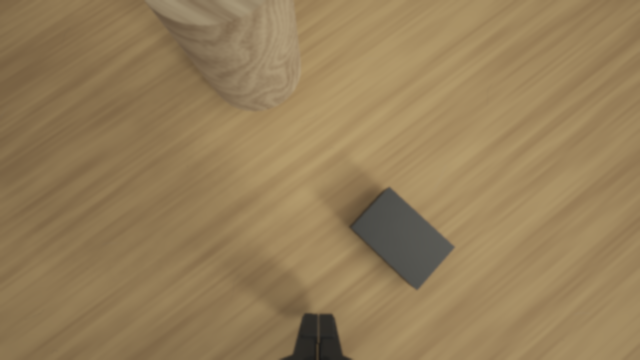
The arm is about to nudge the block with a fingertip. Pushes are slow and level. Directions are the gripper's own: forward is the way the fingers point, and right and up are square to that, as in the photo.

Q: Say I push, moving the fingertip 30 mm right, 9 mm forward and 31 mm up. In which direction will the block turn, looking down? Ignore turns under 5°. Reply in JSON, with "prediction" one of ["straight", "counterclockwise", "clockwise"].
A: {"prediction": "straight"}
